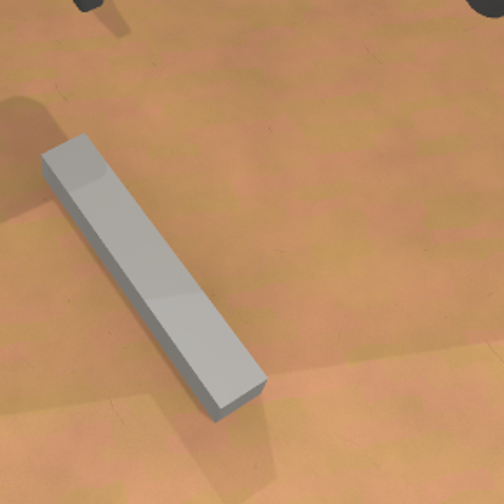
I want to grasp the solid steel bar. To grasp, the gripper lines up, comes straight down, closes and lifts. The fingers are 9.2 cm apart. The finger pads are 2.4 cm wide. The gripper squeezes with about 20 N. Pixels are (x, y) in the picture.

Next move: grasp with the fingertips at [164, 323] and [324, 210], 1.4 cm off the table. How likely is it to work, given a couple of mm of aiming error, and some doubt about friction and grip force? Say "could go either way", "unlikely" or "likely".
unlikely
